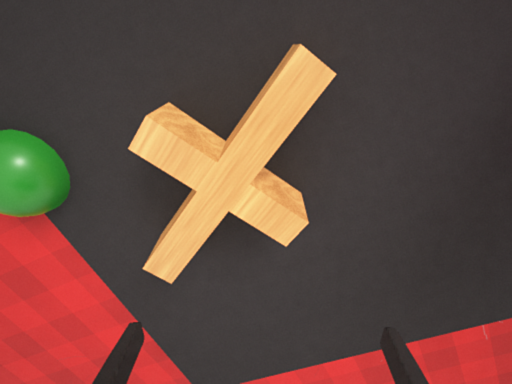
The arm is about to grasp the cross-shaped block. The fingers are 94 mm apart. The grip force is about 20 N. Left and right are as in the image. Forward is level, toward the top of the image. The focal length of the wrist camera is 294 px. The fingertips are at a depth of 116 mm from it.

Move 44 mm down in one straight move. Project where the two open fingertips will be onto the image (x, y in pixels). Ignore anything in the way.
(173, 259) and (352, 261)

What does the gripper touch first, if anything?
The cross-shaped block

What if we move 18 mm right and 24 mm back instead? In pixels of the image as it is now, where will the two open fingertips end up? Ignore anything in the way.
(194, 368) and (414, 374)

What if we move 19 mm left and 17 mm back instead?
(106, 356) and (329, 361)

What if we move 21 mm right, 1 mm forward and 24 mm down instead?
(206, 285) and (410, 289)

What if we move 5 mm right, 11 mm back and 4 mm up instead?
(156, 358) and (392, 363)

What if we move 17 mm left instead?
(101, 329) and (339, 334)

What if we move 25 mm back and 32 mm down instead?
(173, 309) and (351, 313)

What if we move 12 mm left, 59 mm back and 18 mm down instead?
(151, 376) and (325, 380)
